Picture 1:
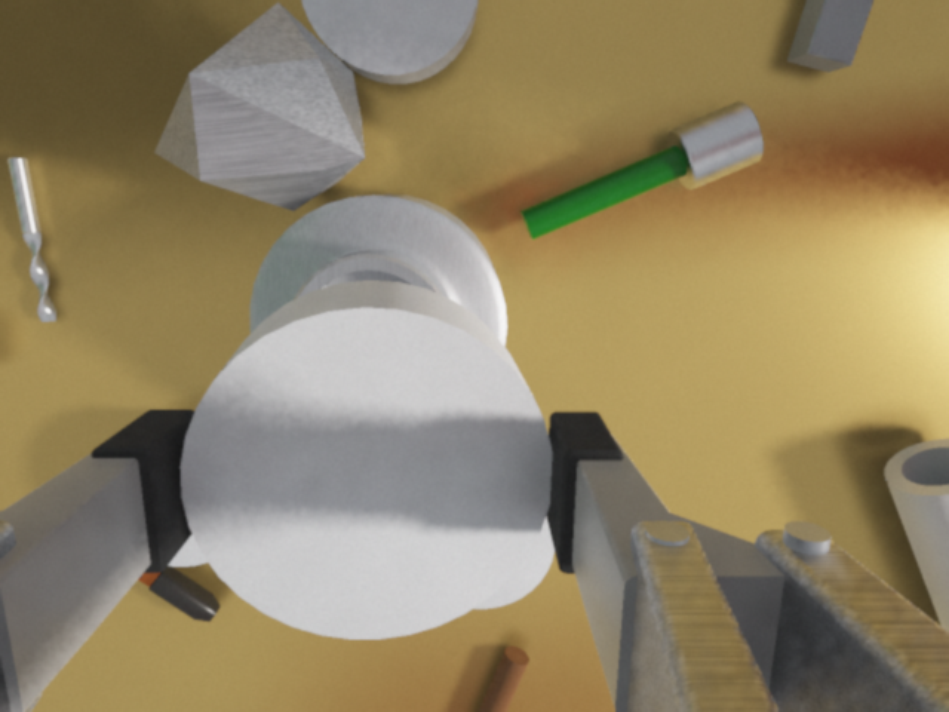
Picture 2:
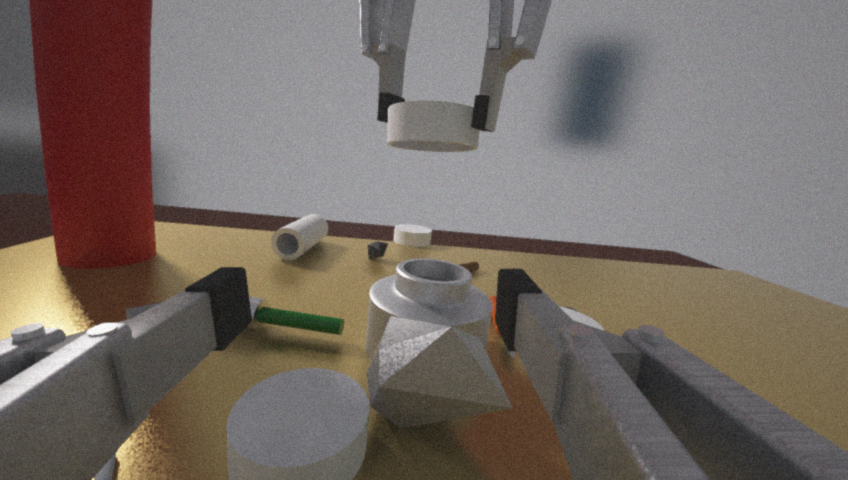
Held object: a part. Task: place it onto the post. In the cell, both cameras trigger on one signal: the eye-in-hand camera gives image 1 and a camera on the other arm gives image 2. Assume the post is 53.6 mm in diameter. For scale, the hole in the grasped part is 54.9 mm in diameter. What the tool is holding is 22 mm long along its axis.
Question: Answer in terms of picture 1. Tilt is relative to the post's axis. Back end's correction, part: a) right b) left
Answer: b
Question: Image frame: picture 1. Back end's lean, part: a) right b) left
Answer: a
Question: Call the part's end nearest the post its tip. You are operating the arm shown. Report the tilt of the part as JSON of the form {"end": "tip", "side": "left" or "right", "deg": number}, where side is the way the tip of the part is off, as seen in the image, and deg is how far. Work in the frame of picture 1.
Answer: {"end": "tip", "side": "left", "deg": 6}
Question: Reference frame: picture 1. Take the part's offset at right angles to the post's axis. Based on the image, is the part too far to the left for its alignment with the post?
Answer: No
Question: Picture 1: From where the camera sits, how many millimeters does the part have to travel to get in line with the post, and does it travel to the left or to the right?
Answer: 12 mm, to the left
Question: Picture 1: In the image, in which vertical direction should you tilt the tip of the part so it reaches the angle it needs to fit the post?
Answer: Down
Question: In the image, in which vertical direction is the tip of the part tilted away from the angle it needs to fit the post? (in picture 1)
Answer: Up
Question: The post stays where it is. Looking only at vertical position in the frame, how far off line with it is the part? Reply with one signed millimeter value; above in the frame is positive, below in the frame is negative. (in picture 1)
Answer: +1 mm
